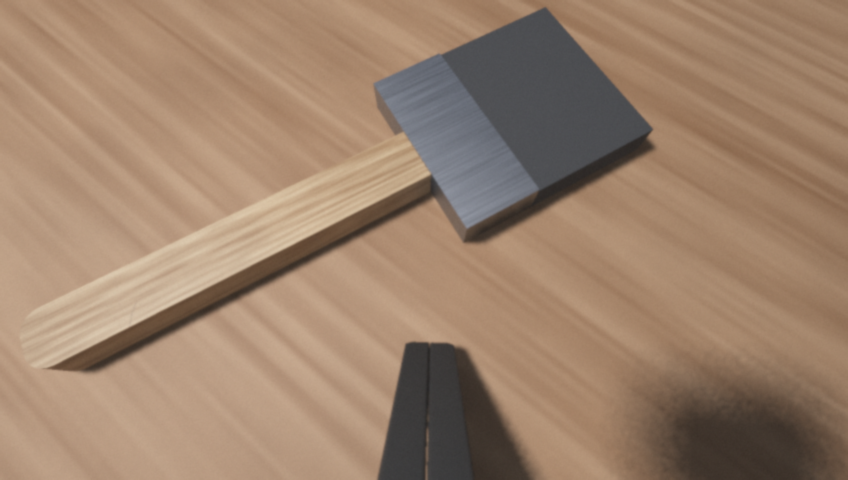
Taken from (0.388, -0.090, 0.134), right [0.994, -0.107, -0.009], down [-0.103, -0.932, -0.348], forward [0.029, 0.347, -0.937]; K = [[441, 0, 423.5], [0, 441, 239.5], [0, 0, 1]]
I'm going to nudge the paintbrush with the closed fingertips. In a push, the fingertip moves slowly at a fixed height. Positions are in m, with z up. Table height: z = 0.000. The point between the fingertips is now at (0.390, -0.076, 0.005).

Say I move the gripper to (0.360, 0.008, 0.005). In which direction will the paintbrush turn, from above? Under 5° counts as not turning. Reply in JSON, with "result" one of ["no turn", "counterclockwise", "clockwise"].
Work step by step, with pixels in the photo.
The push goes from (429, 349) to (318, 115).
In the photo, it goes mostly up.
The center of mass is at (416, 162).
The push's line passes left of the center of mass.
Pushing up, left of the center of mass, turns it clockwise.
Answer: {"result": "clockwise"}
